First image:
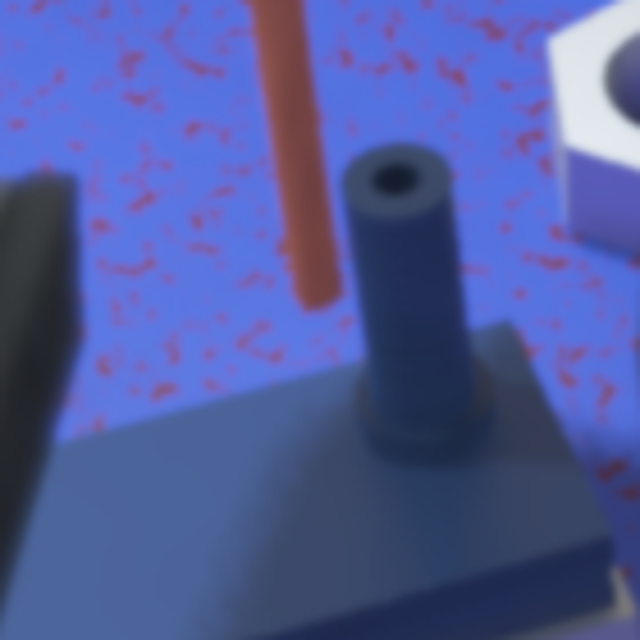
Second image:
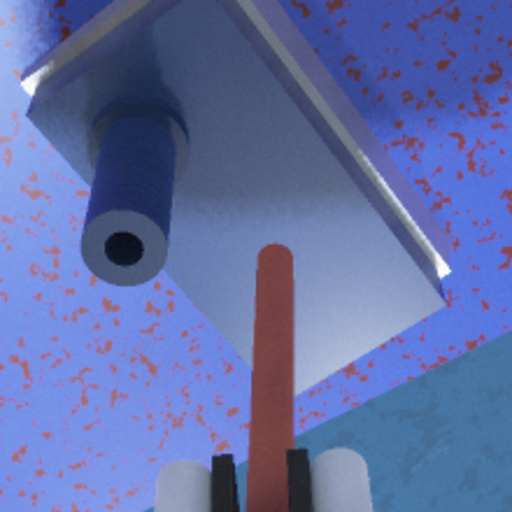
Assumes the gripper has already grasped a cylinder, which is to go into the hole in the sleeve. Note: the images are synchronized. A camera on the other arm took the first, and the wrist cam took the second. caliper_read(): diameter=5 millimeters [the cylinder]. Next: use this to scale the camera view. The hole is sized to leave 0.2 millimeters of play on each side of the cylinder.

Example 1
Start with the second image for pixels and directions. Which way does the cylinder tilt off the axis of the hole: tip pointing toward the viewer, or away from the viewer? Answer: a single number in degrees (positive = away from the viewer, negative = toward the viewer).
-0.4
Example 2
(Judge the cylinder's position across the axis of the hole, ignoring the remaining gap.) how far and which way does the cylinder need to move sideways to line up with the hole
21 mm left
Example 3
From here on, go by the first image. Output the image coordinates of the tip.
[318, 292]
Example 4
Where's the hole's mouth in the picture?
[396, 178]
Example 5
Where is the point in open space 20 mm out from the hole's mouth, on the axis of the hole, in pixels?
[376, 25]
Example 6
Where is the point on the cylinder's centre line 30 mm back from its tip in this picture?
[281, 41]
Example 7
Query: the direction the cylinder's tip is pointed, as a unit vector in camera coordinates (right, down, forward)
[0.07, 0.77, 0.63]
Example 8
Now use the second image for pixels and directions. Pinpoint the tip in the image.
[275, 259]
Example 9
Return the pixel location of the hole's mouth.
[124, 249]
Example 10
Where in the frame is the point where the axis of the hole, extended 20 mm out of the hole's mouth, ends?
[112, 326]
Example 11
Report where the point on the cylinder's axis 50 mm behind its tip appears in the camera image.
[270, 494]
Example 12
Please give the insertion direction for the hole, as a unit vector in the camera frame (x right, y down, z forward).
[-0.05, -0.56, 0.83]
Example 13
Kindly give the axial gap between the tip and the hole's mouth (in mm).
3 mm
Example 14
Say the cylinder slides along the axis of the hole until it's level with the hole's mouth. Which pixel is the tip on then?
[274, 249]
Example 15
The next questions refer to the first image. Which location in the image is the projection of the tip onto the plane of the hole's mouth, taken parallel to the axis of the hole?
[322, 314]
